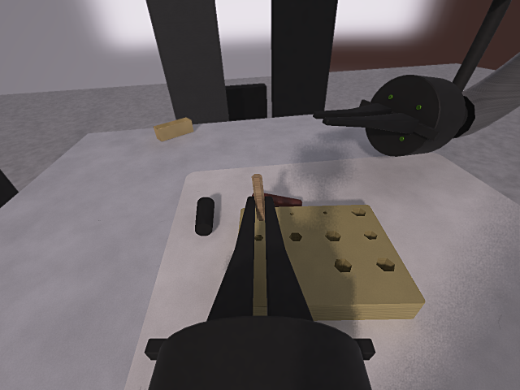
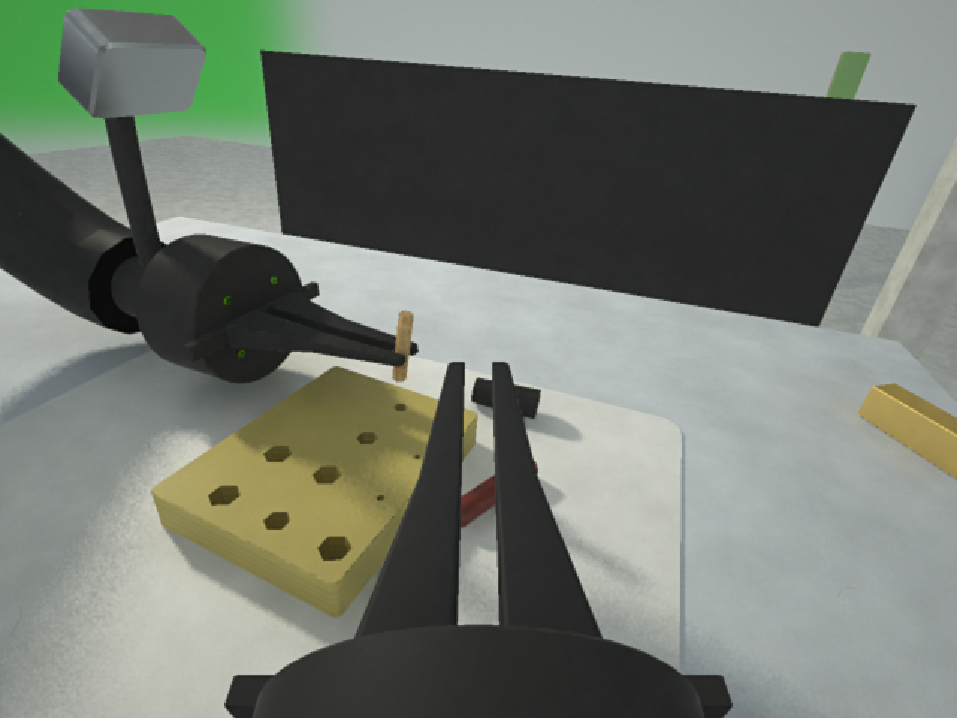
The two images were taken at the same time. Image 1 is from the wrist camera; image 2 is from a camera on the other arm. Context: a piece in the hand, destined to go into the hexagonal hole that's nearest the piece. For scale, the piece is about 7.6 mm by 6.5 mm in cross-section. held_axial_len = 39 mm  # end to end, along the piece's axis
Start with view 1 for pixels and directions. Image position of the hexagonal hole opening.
[258, 237]
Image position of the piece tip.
[261, 218]
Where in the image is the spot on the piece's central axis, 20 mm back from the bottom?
[259, 197]
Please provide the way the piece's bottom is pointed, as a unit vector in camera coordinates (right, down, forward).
[0.10, 0.84, 0.53]
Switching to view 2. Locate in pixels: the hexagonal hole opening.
[400, 407]
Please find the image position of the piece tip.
[399, 379]
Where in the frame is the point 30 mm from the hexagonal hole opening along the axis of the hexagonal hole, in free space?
[400, 361]
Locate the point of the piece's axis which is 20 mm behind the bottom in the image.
[402, 346]
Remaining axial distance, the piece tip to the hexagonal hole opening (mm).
20.9 mm
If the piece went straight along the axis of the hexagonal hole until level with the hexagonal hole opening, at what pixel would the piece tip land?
[399, 411]
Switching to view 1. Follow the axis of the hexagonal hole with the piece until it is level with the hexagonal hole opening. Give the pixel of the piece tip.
[262, 236]
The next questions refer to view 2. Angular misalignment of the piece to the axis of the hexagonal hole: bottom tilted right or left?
Left
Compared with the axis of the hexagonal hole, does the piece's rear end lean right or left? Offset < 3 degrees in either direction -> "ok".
Right
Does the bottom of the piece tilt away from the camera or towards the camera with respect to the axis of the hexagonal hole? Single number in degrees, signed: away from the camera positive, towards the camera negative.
0
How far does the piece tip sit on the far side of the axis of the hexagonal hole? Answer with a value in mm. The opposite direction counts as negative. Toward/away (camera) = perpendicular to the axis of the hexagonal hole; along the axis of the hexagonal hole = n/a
-3.4
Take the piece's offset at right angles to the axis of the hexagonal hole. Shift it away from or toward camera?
Away
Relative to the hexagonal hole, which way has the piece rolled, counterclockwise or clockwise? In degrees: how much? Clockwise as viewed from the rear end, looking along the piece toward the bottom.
Hard to tell from this view: probably between 10 degrees clockwise and 19 degrees counterclockwise. A closer look or another angle would help.
